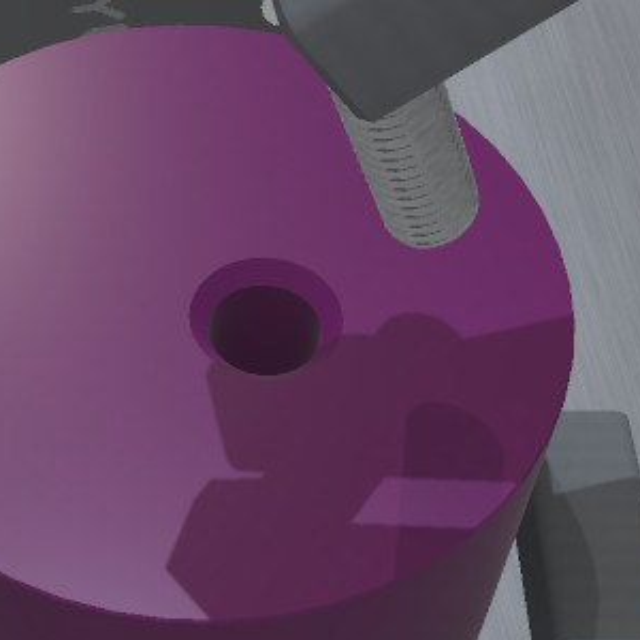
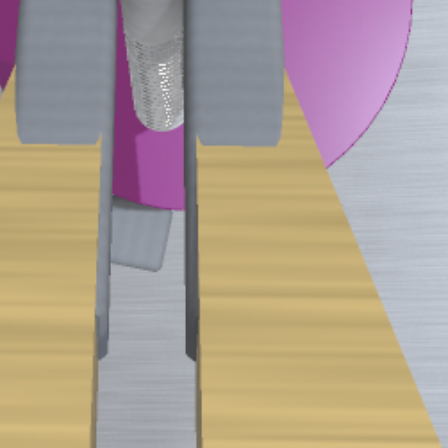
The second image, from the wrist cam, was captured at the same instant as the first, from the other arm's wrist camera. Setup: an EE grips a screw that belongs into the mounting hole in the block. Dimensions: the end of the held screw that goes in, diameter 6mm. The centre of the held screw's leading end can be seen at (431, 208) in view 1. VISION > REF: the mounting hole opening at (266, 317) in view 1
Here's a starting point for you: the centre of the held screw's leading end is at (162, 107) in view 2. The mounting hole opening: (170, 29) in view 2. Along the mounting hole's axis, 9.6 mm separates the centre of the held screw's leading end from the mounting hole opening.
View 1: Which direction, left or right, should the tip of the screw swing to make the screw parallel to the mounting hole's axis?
Left
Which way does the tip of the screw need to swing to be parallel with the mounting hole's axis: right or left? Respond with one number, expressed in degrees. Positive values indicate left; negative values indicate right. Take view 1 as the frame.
19
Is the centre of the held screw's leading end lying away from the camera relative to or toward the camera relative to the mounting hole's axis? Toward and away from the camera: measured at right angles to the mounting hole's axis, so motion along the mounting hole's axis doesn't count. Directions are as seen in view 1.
Away
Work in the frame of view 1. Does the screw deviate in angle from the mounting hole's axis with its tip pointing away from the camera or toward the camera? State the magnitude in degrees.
Away, 11°
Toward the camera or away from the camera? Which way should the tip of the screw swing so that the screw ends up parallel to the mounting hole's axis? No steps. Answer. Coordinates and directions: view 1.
Toward
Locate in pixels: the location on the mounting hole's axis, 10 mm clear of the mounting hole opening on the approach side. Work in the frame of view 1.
(277, 212)
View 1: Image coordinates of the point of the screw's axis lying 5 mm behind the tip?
(414, 160)
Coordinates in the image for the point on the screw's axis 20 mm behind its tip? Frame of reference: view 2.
(154, 20)
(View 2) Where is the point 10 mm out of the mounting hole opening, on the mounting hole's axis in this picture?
(172, 19)
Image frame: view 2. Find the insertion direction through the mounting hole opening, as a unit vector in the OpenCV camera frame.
[0.01, 0.06, 1.00]
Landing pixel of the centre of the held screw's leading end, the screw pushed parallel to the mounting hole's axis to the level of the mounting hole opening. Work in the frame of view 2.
(161, 111)
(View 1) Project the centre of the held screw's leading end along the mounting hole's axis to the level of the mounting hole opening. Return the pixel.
(409, 309)
